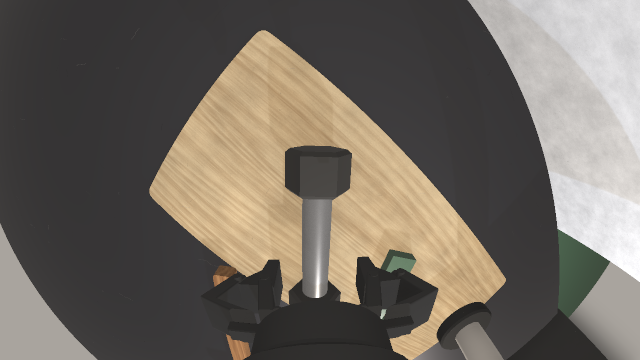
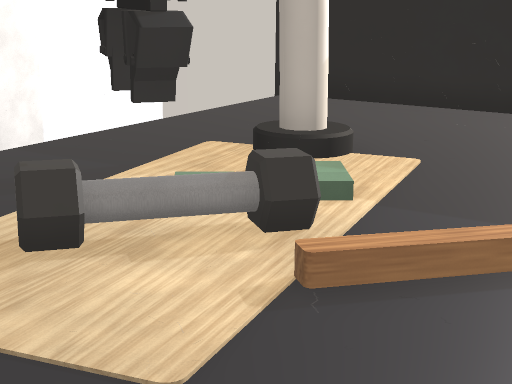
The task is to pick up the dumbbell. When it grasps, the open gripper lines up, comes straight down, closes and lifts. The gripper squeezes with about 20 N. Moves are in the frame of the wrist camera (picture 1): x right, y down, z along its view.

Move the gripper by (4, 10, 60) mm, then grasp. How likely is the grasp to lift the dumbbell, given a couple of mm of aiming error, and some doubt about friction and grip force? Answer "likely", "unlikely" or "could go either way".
could go either way
